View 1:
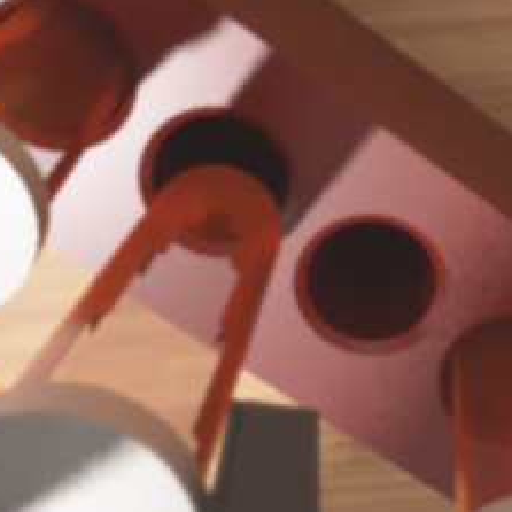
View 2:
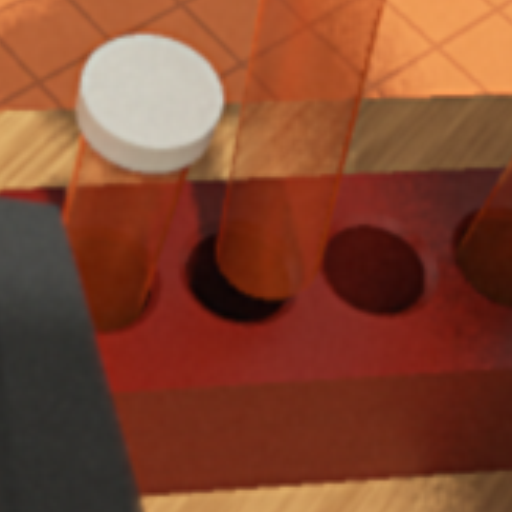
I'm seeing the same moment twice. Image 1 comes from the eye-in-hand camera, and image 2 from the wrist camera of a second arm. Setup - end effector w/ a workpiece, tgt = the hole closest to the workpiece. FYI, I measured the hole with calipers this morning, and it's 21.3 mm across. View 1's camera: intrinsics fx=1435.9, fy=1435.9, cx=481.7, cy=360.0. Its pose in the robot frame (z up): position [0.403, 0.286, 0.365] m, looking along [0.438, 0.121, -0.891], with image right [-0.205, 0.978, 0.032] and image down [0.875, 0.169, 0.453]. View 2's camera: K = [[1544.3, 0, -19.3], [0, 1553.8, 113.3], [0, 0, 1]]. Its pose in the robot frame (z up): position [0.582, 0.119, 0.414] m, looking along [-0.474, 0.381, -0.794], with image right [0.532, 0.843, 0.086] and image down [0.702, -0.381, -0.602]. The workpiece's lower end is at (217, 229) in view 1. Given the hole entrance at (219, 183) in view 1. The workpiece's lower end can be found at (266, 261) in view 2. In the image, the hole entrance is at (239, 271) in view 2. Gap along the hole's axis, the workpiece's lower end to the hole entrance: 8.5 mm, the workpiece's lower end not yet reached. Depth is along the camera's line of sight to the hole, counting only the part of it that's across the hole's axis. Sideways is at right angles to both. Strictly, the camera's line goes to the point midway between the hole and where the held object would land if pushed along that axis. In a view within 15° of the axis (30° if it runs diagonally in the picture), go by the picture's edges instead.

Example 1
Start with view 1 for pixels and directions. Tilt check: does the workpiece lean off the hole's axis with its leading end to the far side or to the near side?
far side

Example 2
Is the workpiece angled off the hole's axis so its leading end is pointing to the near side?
no

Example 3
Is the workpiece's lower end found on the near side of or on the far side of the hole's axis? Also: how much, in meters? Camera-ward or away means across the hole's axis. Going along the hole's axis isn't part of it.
0.004 m to the far side

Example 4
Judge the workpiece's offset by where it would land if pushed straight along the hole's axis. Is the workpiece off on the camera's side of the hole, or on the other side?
the other side

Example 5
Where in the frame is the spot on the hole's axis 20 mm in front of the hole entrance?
(200, 232)

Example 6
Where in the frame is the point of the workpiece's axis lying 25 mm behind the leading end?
(194, 272)

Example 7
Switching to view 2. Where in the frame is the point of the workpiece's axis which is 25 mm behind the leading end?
(284, 175)

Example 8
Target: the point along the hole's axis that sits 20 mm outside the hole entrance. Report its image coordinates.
(262, 216)

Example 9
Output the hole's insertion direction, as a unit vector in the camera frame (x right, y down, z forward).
[-0.09, 0.60, 0.79]

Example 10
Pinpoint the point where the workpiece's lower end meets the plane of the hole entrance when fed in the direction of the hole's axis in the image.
(256, 283)

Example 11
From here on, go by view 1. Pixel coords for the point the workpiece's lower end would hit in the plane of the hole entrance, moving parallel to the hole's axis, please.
(224, 208)
